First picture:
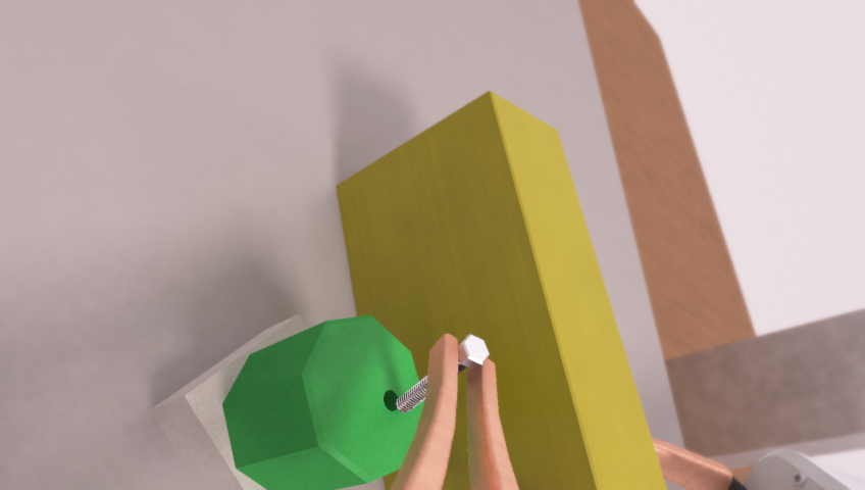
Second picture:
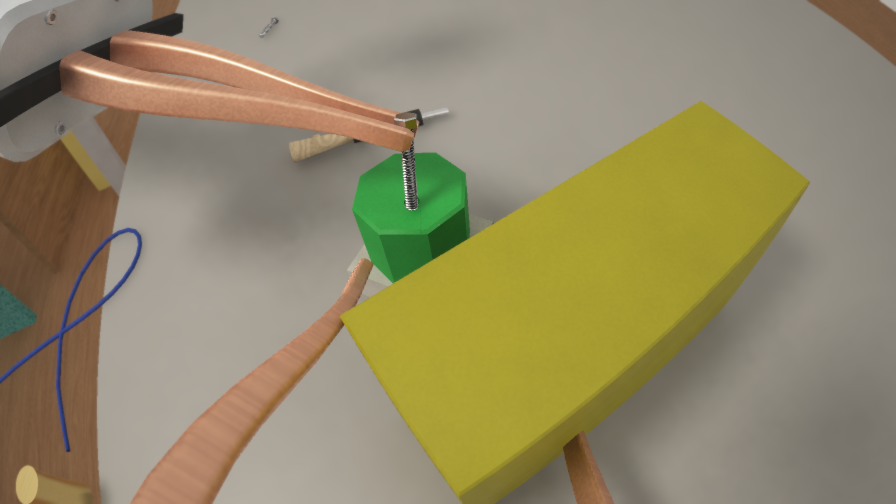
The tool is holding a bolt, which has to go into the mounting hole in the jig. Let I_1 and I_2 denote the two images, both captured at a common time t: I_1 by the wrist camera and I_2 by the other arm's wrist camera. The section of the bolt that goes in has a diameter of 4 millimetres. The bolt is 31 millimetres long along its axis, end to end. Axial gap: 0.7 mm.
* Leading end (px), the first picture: [402, 405]
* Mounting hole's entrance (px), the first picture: [391, 400]
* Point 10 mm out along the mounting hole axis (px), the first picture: [422, 391]
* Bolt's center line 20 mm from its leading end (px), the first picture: [448, 369]
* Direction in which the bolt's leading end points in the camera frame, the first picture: [-0.54, 0.56, 0.63]
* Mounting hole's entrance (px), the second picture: [411, 201]
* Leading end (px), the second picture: [412, 207]
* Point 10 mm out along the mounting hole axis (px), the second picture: [407, 179]
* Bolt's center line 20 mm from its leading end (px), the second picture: [407, 149]
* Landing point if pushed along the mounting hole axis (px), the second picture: [412, 209]
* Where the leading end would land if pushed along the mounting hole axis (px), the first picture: [400, 406]
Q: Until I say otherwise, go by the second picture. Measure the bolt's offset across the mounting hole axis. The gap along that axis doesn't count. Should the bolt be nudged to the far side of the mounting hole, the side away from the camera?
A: Yes
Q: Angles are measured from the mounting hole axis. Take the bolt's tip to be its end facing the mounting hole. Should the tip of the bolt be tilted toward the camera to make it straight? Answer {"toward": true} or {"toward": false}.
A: {"toward": false}
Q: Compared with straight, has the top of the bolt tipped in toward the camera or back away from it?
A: It has tipped 16 degrees back away from the camera.
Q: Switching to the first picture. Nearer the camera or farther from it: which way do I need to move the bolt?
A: Nearer the camera.
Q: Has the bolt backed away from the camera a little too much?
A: Yes
